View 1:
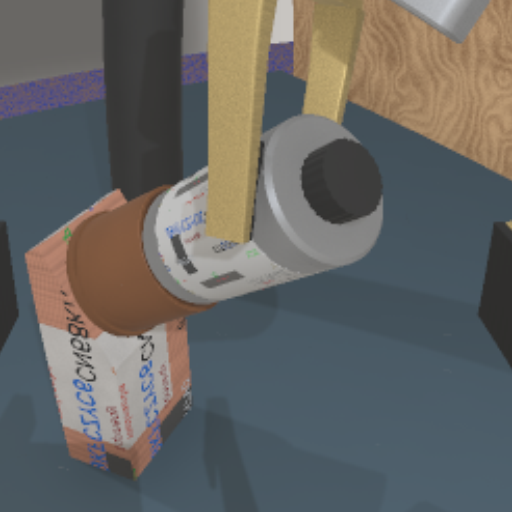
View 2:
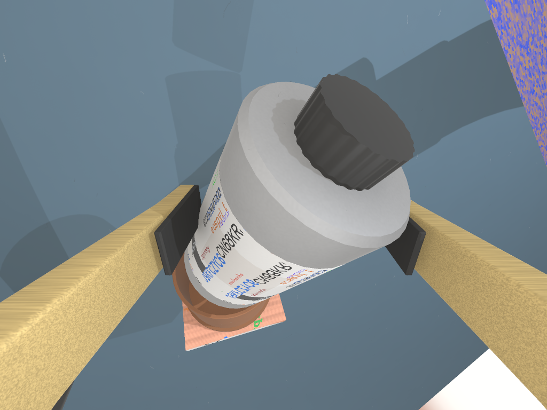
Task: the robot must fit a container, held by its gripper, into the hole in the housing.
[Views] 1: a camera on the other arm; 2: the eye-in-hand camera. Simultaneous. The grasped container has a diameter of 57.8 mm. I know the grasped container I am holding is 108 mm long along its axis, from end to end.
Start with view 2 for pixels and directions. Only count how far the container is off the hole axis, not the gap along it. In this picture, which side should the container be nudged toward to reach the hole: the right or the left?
It should be nudged toward the left.
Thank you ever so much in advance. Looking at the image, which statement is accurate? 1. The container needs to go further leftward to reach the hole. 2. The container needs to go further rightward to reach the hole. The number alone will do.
1
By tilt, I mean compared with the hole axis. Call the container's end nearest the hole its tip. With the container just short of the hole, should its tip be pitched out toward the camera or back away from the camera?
Out toward the camera
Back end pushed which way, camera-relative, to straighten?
Away from the camera.
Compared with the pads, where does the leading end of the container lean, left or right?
Left
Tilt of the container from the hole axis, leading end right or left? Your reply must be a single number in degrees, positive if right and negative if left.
-18
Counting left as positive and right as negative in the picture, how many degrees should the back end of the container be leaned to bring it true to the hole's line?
18°
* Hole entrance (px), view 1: (187, 246)
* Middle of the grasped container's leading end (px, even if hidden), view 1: (195, 244)
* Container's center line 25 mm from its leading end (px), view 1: (224, 231)
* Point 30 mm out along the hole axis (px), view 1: (234, 228)
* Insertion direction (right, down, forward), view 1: [-0.76, 0.26, 0.60]
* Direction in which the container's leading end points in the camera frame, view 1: [-0.54, 0.18, 0.82]
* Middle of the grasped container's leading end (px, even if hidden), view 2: (235, 256)
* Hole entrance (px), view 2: (226, 262)
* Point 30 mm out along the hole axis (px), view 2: (223, 242)
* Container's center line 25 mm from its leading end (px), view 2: (250, 240)
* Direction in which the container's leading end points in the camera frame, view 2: [-0.43, 0.49, 0.76]
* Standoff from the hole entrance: 0.0099 m
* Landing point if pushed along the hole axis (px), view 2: (235, 262)
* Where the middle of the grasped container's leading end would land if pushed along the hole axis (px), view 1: (180, 250)
